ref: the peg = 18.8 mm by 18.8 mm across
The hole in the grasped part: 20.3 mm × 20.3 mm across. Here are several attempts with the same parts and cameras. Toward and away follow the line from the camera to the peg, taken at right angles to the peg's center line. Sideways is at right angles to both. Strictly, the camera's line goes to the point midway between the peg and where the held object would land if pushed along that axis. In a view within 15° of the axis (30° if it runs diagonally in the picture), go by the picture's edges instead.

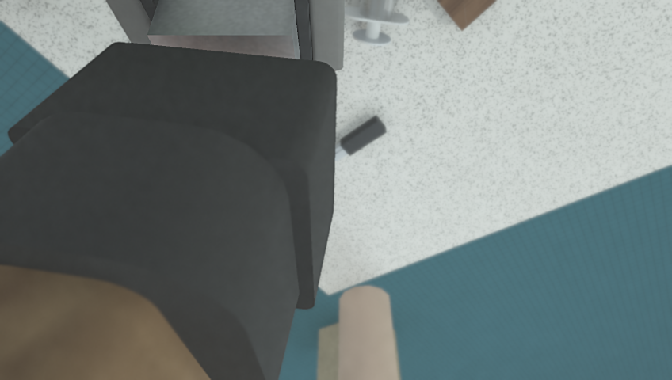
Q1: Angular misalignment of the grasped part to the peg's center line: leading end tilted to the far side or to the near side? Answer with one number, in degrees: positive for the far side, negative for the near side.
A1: 11.5

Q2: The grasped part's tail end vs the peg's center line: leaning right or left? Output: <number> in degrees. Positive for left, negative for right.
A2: 13.1

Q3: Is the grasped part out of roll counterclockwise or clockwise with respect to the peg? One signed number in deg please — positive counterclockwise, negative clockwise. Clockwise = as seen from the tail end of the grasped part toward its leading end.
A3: 0.0
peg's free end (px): (236, 86)
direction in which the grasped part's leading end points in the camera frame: [0.15, -0.73, 0.67]

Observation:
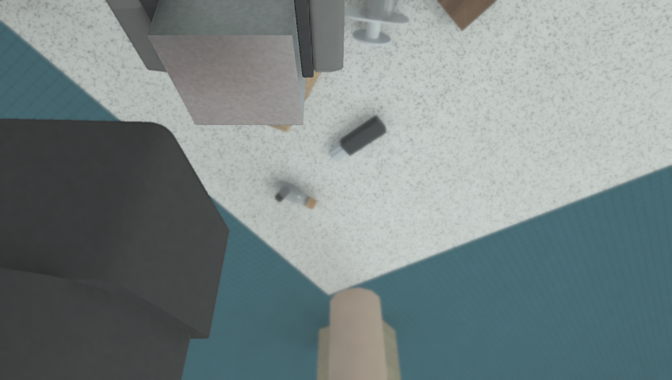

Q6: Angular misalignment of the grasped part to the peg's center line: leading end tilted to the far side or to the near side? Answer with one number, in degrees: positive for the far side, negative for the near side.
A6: 2.0

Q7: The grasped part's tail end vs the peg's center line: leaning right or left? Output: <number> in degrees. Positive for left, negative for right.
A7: 2.9

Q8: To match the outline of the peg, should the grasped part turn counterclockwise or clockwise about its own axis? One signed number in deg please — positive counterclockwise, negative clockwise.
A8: 0.0
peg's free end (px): (236, 86)
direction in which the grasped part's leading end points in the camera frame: [0.03, -0.86, 0.51]
